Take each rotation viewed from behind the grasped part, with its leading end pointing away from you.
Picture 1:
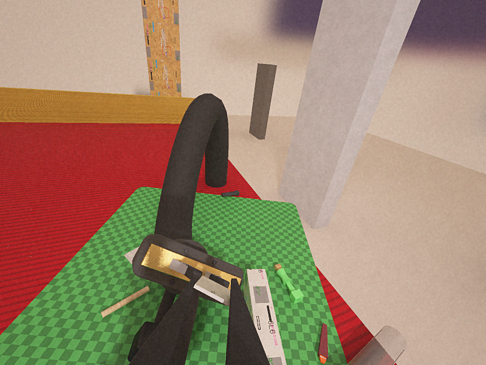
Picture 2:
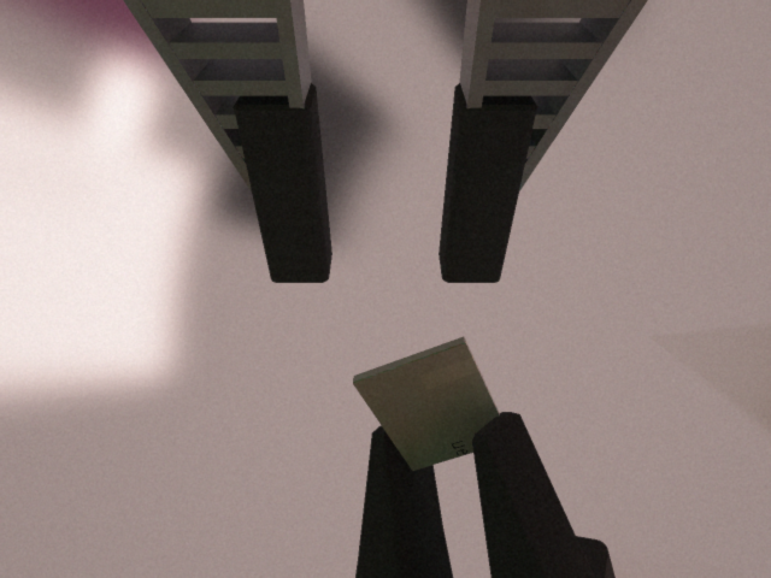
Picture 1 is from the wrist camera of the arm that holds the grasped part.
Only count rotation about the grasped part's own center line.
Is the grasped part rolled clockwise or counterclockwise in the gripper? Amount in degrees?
clockwise, 27°

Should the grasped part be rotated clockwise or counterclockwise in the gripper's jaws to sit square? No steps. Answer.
counterclockwise
